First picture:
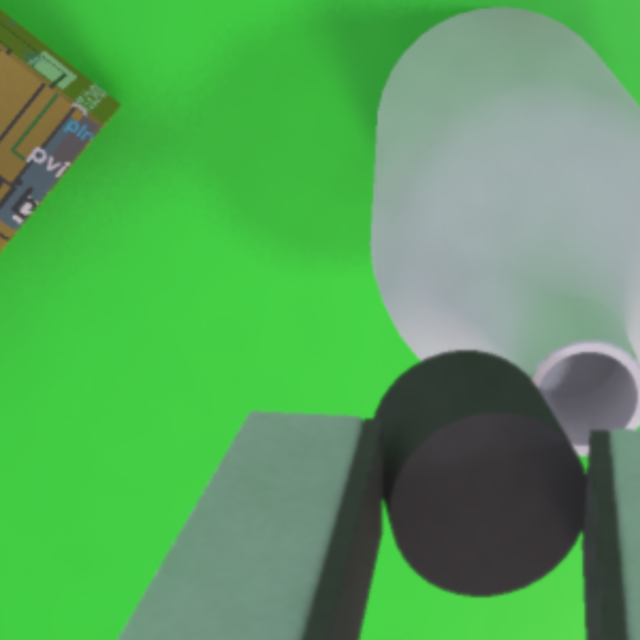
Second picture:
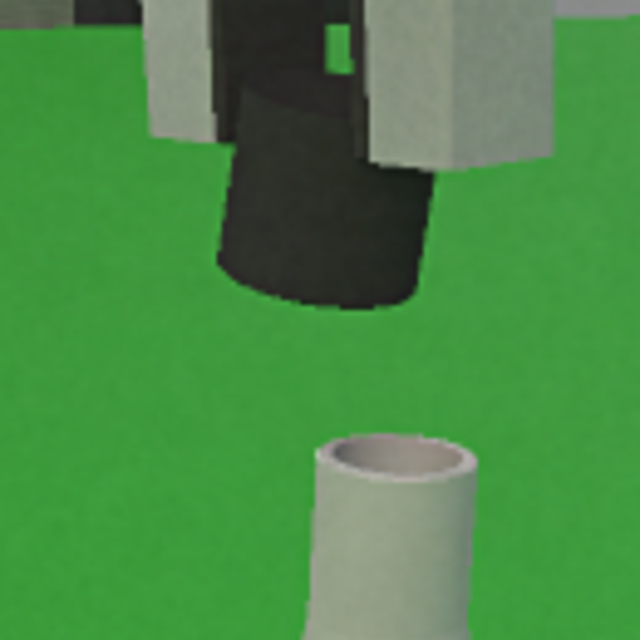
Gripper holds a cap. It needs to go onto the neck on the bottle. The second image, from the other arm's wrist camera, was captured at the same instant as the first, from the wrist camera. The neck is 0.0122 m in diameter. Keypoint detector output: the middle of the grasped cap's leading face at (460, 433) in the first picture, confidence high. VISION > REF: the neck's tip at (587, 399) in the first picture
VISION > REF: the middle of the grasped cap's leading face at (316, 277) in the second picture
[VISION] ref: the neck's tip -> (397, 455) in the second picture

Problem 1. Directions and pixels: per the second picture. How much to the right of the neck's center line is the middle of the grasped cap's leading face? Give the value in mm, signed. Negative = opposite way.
-7
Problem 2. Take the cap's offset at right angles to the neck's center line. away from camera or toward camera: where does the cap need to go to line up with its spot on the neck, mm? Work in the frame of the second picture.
toward camera, 11 mm
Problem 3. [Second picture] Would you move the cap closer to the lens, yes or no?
Yes
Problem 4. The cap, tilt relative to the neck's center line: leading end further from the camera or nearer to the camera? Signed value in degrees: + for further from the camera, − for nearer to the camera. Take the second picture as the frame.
3.9
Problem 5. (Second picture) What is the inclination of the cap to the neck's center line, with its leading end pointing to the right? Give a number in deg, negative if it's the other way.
-5.9
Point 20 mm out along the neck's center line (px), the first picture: (617, 494)
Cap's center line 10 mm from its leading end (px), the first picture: (480, 480)
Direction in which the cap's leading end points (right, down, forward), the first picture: [-0.22, -0.32, 0.92]
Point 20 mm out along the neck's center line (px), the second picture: (412, 199)
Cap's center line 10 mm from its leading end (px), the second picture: (335, 157)
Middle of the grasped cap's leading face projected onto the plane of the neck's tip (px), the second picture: (309, 412)
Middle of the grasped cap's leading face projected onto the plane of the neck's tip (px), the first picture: (455, 384)
